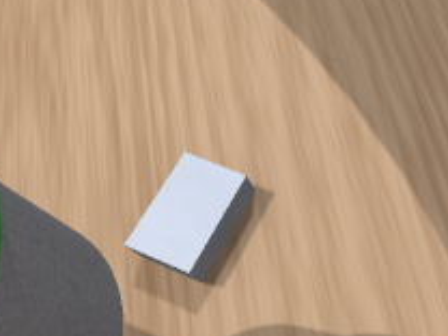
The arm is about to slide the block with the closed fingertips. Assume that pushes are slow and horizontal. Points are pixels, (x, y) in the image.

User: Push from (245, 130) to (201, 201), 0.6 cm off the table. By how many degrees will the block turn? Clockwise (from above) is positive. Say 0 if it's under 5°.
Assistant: 0
